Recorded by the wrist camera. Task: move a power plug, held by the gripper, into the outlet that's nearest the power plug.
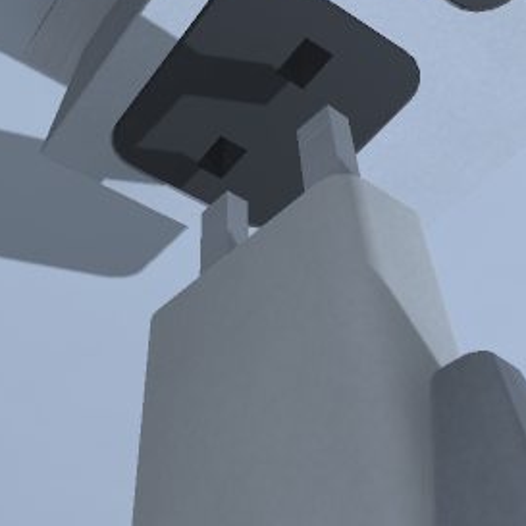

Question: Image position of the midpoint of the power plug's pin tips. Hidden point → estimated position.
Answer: x=270, y=165

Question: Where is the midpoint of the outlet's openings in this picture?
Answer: x=261, y=113

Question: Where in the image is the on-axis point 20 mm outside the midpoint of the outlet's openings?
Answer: x=260, y=205

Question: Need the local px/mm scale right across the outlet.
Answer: 6.5

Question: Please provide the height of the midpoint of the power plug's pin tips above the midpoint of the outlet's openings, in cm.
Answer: 0.65 cm

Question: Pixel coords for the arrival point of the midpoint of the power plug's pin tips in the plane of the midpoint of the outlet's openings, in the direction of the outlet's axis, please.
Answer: x=270, y=138

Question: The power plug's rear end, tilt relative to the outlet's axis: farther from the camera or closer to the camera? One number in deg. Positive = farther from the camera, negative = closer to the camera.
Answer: 4

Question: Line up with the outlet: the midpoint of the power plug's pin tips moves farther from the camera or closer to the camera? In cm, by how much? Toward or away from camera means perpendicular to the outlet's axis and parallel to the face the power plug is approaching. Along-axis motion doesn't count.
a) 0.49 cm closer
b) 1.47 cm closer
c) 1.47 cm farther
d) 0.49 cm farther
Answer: a

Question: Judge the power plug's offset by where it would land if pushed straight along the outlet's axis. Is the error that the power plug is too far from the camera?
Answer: Yes

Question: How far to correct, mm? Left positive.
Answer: 1.5 mm

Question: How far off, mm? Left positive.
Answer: -1.5 mm

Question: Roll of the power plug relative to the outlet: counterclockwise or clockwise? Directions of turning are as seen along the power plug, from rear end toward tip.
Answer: clockwise

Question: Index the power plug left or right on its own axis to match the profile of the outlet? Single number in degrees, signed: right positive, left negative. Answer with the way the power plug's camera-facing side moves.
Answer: -5
